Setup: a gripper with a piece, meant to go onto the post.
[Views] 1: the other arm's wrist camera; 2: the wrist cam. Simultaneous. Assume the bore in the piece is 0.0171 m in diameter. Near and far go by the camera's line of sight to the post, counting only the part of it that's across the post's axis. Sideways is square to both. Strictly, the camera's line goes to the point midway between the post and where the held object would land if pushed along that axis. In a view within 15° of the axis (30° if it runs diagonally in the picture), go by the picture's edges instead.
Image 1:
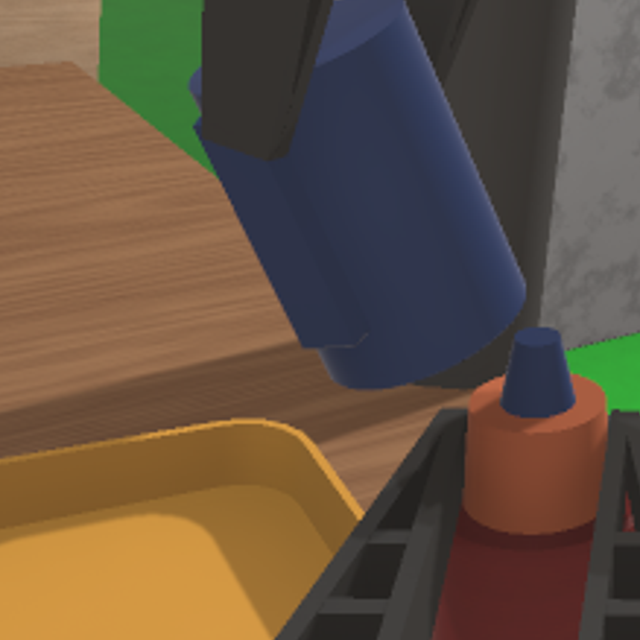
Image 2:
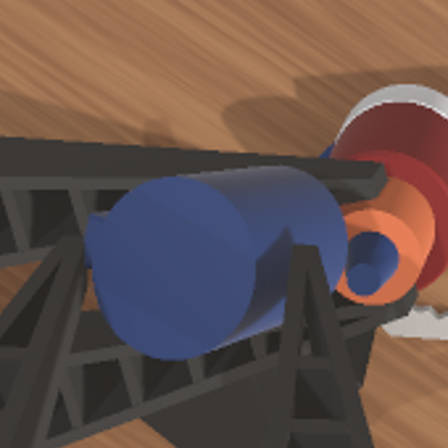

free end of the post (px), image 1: (537, 336)
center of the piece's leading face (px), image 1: (429, 328)
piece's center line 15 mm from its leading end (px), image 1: (368, 195)
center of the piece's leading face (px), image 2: (276, 242)
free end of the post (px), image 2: (363, 280)
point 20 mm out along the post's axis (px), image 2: (338, 351)
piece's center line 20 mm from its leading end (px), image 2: (213, 257)
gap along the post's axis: 5 mm
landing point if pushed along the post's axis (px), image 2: (283, 228)
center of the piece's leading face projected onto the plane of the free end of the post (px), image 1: (430, 373)
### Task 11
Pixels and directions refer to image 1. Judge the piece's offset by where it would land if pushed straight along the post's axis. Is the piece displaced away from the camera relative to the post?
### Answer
No
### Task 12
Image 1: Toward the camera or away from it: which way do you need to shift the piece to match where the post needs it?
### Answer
Away
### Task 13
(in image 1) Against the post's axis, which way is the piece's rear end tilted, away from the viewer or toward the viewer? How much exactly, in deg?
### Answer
3 deg toward
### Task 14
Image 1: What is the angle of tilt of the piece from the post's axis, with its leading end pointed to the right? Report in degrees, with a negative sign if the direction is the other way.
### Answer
20
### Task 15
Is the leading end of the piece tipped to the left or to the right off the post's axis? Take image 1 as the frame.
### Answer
right
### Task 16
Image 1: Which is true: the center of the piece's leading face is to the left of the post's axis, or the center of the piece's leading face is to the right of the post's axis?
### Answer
left
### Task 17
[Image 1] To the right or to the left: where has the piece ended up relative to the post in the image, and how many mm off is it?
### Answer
To the left, 11 mm
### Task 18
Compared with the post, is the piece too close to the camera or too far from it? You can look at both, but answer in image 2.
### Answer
Too close
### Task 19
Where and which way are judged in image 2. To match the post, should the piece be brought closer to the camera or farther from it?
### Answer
Farther
